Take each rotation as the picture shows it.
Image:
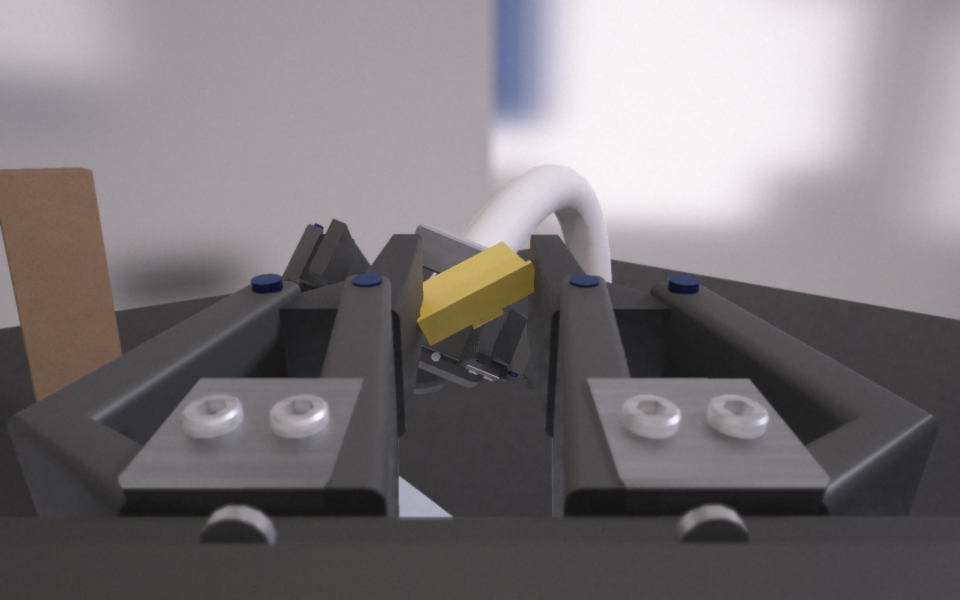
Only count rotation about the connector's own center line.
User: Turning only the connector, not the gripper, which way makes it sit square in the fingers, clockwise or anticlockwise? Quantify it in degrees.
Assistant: 26.7 deg clockwise

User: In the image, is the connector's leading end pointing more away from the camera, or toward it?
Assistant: away

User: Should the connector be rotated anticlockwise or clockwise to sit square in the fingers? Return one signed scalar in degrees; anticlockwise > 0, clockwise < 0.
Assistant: -26.7
